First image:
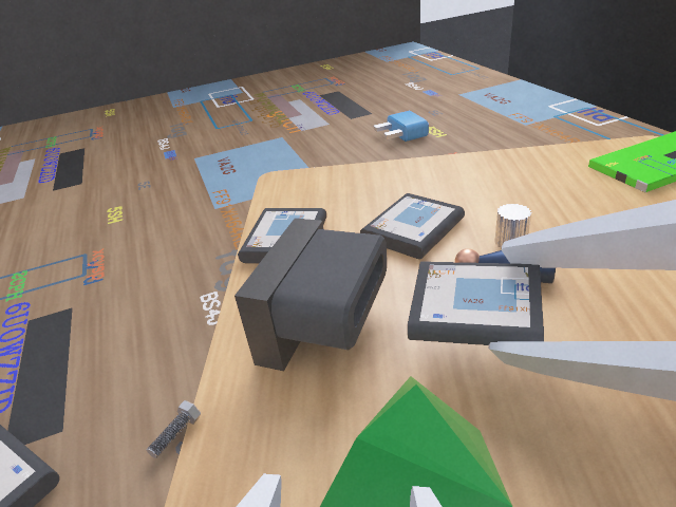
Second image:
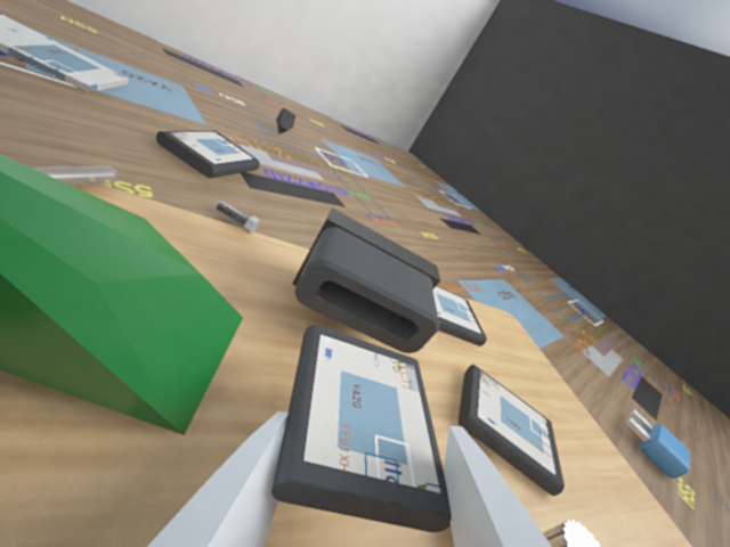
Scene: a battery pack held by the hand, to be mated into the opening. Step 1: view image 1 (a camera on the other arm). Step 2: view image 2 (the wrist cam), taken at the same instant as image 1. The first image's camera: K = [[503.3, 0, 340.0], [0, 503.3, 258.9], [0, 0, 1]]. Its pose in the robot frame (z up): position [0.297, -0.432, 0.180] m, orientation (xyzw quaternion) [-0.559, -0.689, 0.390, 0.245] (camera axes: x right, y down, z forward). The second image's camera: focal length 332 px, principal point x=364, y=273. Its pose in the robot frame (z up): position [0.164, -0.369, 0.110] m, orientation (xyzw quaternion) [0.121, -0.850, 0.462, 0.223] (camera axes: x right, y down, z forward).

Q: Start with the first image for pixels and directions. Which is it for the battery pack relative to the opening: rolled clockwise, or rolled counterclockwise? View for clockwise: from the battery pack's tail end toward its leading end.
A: counterclockwise
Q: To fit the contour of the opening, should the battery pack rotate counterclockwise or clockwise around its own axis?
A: clockwise
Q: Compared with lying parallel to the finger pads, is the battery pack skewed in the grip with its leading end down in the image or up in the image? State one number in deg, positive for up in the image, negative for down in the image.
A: -5
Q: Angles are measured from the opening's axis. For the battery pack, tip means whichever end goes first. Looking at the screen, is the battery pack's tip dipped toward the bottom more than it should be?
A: Yes
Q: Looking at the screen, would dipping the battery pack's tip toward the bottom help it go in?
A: No
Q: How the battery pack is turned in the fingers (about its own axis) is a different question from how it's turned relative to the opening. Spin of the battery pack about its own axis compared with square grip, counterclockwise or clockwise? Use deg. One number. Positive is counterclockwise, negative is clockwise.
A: -23
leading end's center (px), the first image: x=414, y=298
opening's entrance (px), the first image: x=369, y=288
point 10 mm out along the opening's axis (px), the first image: x=390, y=290
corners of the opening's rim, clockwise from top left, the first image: x=382, y=250, x=383, y=267, x=355, y=330, x=353, y=312
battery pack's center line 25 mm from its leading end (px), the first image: x=470, y=300
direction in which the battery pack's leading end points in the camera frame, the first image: [-0.95, -0.02, 0.30]
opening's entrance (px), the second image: x=369, y=311
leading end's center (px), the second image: x=362, y=350
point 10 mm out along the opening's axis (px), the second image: x=367, y=326
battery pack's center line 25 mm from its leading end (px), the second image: x=364, y=406
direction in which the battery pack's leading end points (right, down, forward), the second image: [-0.03, -0.50, 0.87]
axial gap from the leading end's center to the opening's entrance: 21.5 mm
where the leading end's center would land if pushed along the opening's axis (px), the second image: x=366, y=315
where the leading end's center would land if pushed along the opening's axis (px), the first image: x=370, y=291
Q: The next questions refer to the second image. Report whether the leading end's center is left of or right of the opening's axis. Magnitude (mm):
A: 1.0 mm left
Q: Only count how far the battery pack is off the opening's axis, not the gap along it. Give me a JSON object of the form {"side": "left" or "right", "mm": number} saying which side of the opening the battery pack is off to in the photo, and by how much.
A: {"side": "left", "mm": 1.0}
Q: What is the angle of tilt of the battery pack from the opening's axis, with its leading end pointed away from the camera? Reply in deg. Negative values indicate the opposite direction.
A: 1
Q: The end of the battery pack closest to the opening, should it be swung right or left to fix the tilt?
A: It should be swung right.
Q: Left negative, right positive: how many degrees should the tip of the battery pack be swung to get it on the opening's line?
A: 5°
